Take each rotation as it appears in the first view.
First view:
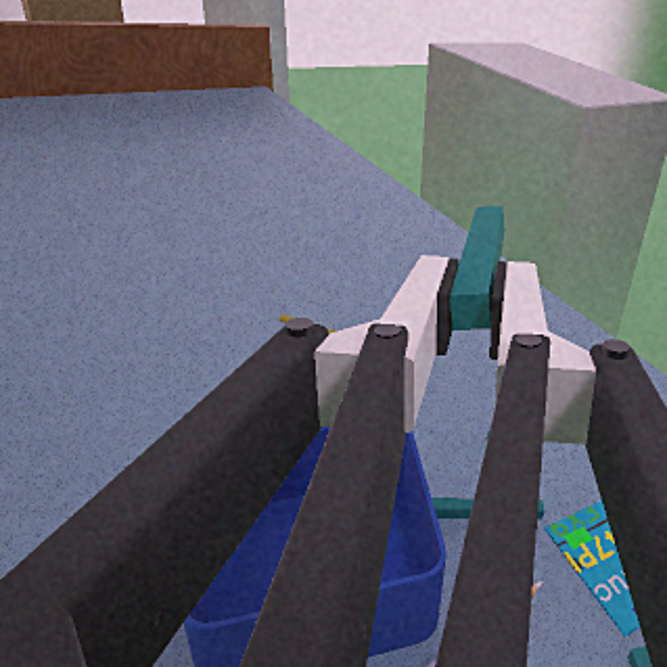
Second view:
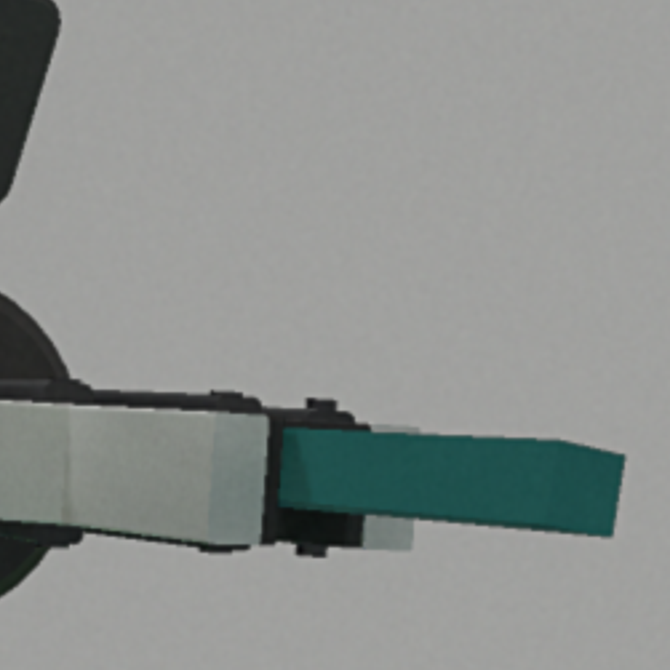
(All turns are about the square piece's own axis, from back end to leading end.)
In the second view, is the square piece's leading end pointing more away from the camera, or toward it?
Toward
